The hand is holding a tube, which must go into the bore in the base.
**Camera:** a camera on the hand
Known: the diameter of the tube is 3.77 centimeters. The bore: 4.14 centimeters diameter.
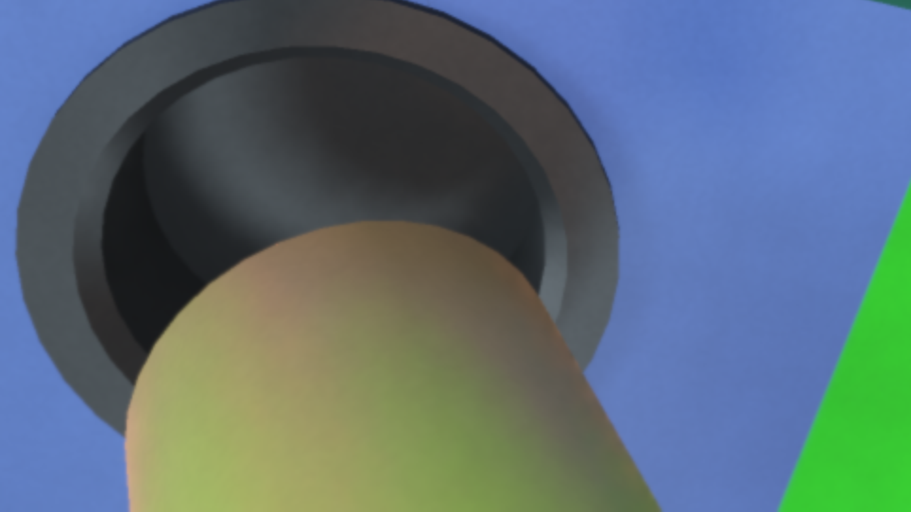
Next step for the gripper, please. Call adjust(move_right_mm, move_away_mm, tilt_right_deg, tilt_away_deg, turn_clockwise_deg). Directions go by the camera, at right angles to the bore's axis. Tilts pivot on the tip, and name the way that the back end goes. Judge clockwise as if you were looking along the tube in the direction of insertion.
adjust(-4.8, -6.3, -16, 4, 0)
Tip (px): (353,411)
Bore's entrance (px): (325,267)
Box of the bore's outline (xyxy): [95, 68, 544, 444]
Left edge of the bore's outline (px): (96,235)
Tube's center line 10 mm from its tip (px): (377,485)
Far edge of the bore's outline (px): (295,443)
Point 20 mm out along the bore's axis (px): (295,405)
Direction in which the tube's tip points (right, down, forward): [-0.37, -0.34, 0.86]
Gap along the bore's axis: 12.1 mm
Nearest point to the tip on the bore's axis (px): (308,345)
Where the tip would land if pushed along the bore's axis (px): (365,329)
